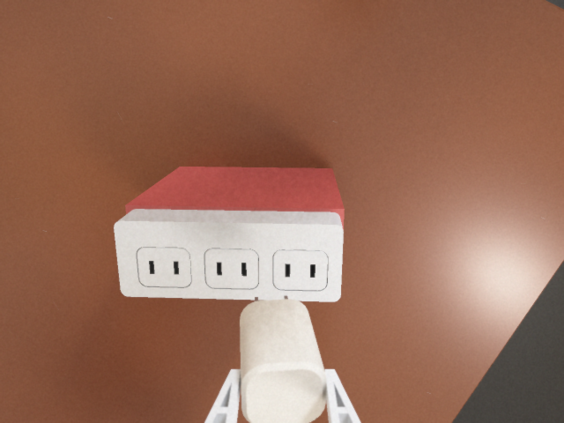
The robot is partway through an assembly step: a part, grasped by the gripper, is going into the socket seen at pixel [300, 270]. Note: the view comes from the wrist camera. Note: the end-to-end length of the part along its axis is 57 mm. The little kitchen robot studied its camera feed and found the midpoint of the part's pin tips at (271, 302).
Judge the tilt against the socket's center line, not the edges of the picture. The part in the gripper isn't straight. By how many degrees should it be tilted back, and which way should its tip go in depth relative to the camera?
3°, tip away from the camera
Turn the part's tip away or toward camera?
away
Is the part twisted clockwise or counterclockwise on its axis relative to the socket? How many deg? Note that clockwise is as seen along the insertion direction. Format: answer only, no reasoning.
0°
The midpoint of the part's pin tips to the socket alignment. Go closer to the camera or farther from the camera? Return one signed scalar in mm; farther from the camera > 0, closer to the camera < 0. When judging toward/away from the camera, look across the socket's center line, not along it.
-1
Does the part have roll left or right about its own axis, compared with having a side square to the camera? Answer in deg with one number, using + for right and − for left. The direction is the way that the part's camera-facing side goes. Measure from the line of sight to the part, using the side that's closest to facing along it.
7
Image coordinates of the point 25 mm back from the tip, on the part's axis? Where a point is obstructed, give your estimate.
(275, 336)
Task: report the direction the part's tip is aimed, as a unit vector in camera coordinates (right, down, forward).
[-0.10, -0.33, 0.94]
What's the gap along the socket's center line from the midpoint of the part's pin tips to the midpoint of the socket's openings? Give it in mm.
33 mm
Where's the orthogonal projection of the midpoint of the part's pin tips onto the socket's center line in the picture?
(299, 302)
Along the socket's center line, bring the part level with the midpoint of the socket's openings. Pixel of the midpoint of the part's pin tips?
(275, 270)
